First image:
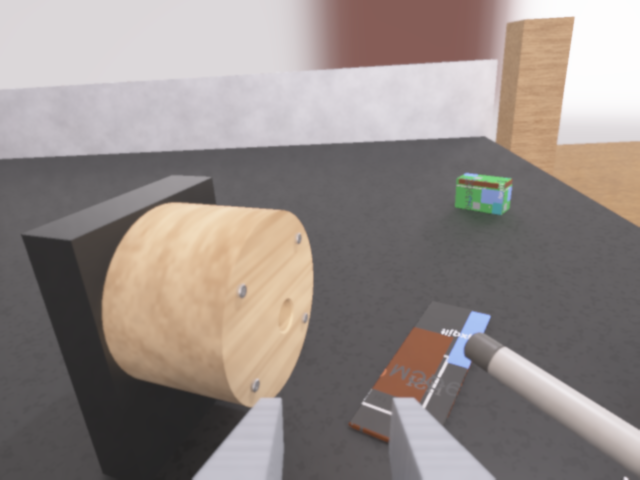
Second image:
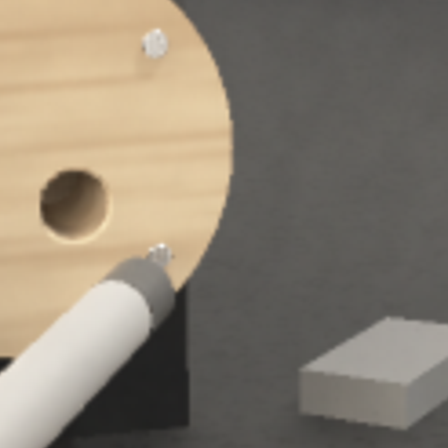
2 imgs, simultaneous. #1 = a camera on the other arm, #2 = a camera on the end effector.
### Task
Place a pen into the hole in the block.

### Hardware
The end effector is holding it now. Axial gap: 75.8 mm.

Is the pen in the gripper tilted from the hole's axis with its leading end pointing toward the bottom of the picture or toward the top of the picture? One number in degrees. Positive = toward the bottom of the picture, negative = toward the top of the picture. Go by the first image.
-24
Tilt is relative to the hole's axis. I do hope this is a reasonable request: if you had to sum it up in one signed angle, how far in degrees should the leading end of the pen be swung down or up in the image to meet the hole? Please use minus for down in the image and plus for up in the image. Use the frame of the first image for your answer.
-24°
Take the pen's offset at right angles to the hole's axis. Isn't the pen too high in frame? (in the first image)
Yes
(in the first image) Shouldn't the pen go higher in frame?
No
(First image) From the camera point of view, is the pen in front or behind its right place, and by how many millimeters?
In front, 2.3 mm
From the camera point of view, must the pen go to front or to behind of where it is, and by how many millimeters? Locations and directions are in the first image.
To behind, 2.3 mm
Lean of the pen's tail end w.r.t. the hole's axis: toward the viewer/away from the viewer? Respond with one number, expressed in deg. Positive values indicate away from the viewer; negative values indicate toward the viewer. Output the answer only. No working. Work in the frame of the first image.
-24
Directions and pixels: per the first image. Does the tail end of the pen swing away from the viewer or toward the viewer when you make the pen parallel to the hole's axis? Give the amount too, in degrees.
24 deg away
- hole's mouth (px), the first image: [286, 315]
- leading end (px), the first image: [471, 343]
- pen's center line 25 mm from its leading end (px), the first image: [535, 385]
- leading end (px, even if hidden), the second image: [143, 289]
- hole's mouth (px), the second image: [75, 206]
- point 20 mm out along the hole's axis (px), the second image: [91, 227]
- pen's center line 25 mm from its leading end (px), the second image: [79, 353]
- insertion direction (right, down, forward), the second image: [-0.12, -0.41, 0.90]
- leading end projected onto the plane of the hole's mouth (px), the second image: [67, 196]
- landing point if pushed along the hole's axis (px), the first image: [284, 313]
